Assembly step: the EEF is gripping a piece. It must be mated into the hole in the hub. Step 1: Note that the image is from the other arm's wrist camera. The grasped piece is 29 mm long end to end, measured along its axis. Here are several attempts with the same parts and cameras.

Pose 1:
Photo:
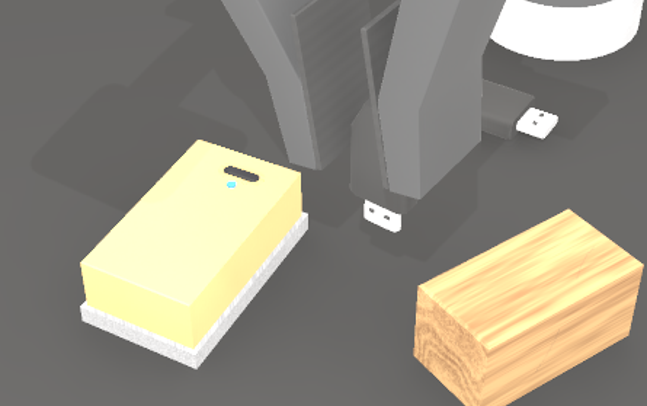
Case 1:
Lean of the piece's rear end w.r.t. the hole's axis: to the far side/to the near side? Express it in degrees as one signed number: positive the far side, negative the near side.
0
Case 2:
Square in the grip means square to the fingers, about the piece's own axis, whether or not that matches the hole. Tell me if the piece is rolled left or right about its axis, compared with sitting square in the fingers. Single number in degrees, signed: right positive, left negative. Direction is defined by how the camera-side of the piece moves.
0
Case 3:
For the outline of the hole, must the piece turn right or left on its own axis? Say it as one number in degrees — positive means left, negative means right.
-8
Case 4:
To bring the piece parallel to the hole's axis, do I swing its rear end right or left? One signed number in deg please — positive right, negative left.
0
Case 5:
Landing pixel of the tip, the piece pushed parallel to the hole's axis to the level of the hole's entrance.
[382, 223]
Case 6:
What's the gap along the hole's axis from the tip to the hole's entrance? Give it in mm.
0.1 mm

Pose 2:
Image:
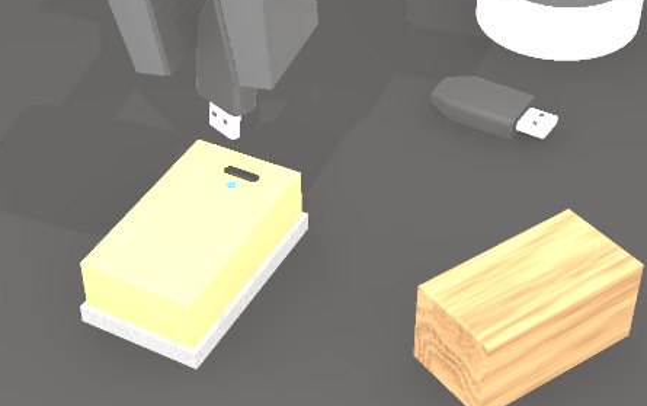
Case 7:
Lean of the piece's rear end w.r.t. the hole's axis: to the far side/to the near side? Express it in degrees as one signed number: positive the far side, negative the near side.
5
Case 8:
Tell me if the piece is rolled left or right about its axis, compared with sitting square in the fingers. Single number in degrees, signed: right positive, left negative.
-24
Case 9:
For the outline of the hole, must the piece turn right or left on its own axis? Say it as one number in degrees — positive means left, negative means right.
-21
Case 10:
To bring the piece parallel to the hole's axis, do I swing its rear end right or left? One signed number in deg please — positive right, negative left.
-5
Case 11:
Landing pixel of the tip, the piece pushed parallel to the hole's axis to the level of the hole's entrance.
[228, 199]
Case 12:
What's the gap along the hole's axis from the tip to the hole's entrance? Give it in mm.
18.5 mm
